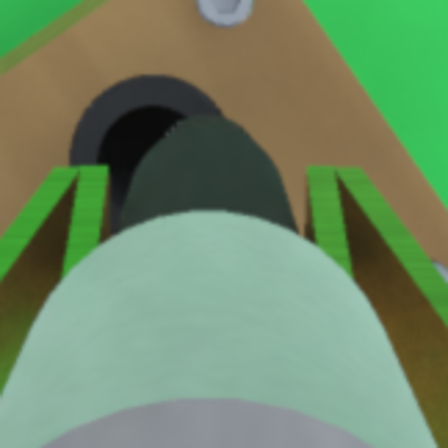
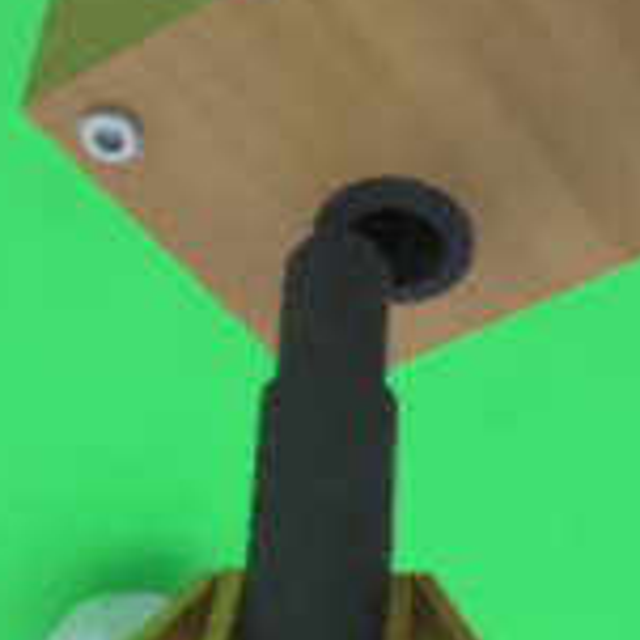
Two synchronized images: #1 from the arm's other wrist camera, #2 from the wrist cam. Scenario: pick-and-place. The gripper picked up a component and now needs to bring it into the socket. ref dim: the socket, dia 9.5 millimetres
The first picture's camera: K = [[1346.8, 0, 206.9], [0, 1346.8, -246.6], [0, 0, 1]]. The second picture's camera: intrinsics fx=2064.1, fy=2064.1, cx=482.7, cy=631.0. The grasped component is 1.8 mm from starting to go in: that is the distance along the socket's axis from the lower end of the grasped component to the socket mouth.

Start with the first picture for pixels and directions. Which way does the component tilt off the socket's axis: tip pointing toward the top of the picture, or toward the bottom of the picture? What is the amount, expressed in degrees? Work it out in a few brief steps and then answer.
Tip at (207, 168)
50 mm back along its center line: (207, 344)
If it were straight, that would be at (247, 385)
The difference has a component of 40.8 px toward the top of the picture
At about 21.82 px/mm, that's 40.8 / 21.82 = 1.9 mm
Its back end leans asin(1.9 / 50) = 2° that way, so its tip points toward the bottom of the picture
=> down, 2°

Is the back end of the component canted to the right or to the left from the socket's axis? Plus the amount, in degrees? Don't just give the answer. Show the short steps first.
Tip at (207, 168)
50 mm back along its center line: (207, 344)
If it were straight, that would be at (247, 385)
The difference has a component of 39.6 px to the left
At about 20.96 px/mm, that's 39.6 / 20.96 = 1.9 mm
Its back end leans asin(1.9 / 50) = 2° that way, so its tip points to the right
=> left, 2°
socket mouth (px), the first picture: (152, 161)
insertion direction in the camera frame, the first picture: [-0.04, 0.10, 0.99]
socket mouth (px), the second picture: (393, 249)
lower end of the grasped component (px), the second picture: (338, 259)
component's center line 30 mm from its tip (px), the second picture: (321, 534)
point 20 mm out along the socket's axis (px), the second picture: (376, 418)
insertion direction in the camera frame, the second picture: [0.04, -0.81, 0.59]
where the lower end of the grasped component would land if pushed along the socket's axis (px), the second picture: (340, 245)
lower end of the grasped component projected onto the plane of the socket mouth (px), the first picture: (206, 163)
